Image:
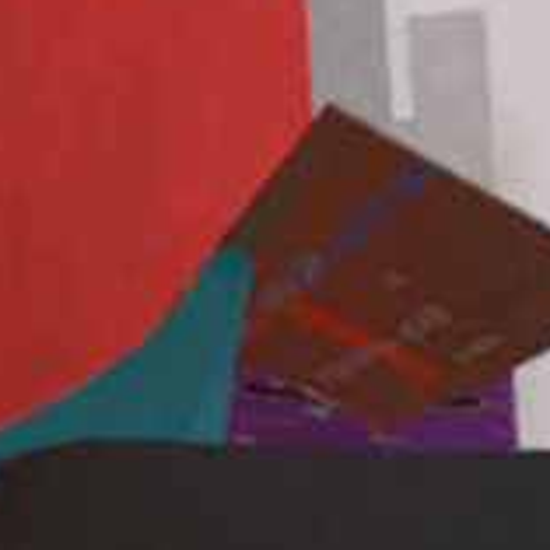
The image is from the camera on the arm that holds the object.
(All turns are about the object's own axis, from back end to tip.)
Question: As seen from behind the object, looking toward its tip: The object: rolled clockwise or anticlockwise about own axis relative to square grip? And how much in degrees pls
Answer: 16° clockwise
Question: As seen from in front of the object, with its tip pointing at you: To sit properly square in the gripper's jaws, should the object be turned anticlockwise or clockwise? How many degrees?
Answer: 16° clockwise
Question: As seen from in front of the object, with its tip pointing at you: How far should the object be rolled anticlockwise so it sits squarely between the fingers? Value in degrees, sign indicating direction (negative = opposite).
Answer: -16
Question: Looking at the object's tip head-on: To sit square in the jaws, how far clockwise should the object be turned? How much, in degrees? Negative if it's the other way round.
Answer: 16
